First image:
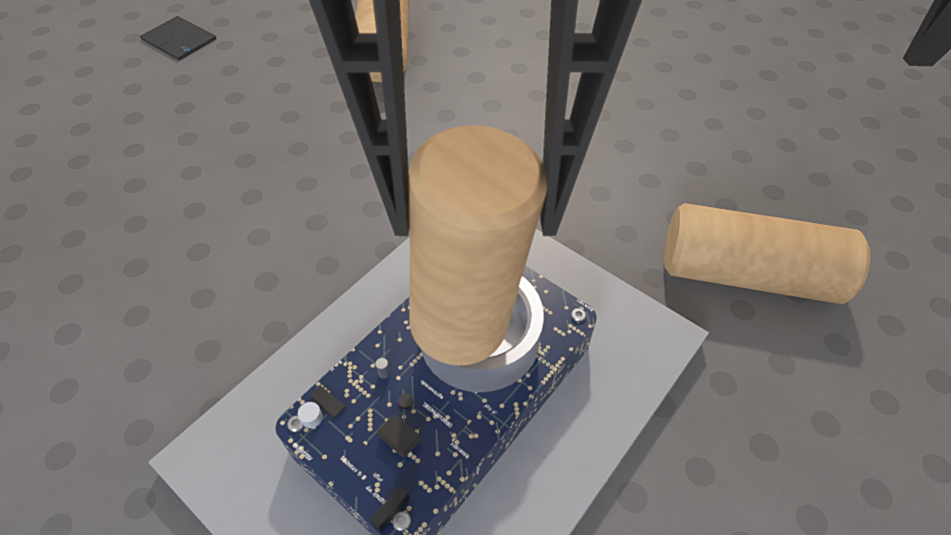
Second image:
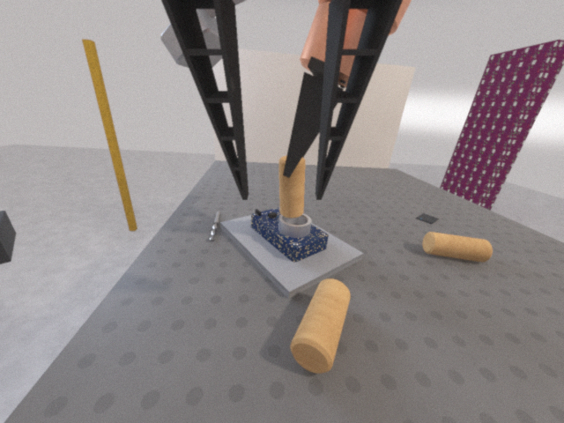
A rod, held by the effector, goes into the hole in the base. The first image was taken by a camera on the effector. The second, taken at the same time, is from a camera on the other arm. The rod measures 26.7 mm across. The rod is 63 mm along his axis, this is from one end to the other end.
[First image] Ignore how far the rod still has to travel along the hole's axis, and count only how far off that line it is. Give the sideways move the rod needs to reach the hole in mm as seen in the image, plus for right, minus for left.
+6.1 mm

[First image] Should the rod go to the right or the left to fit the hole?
It should go to the right.

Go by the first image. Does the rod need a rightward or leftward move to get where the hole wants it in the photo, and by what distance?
Rightward, 6.1 mm

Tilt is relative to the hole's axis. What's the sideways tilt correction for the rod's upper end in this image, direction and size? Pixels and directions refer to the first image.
Left, 5.0°

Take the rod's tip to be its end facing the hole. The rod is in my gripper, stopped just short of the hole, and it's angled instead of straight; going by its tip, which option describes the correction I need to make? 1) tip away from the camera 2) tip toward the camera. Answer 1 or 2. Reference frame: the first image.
2

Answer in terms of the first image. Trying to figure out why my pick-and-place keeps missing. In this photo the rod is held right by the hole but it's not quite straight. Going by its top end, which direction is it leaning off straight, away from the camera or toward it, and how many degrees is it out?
Toward the camera, 3.9°

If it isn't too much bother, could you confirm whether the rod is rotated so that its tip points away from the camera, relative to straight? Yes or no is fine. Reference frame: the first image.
Yes

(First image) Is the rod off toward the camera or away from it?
toward

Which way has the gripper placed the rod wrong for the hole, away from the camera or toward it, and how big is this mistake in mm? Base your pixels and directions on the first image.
Toward the camera, 5.4 mm.

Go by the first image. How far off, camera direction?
5.4 mm too close to the camera.
